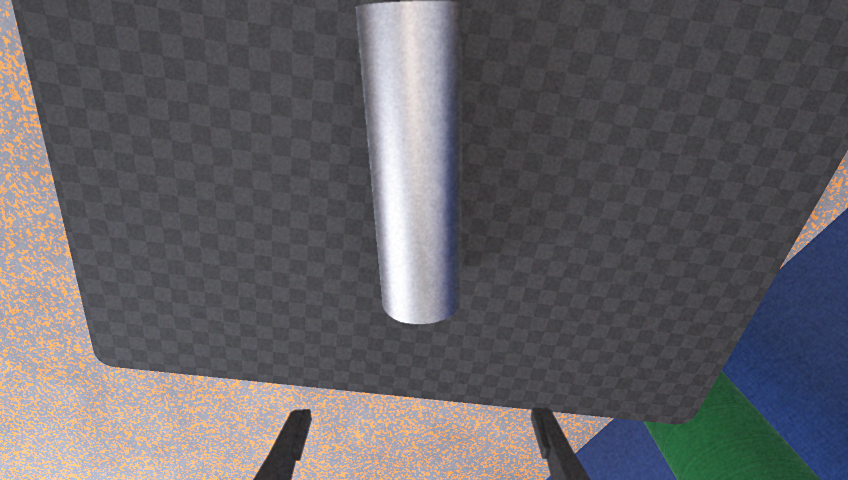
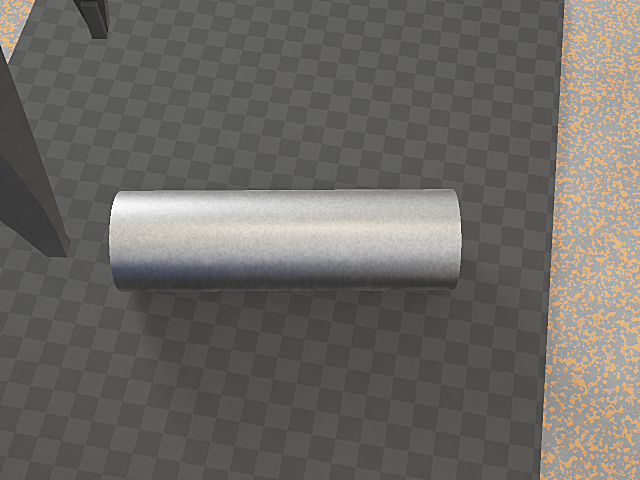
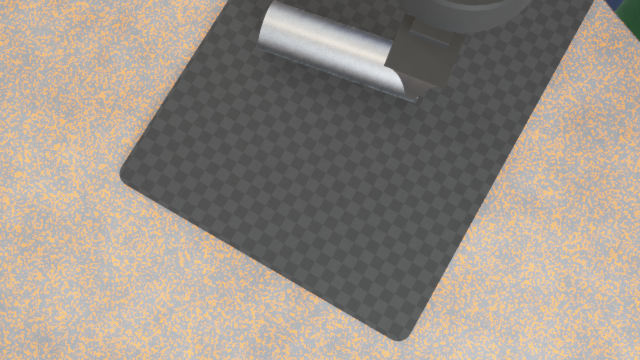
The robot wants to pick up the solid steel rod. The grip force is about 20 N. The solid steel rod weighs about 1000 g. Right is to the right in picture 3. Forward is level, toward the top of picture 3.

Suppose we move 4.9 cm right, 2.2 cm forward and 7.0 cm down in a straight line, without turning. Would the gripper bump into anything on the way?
No
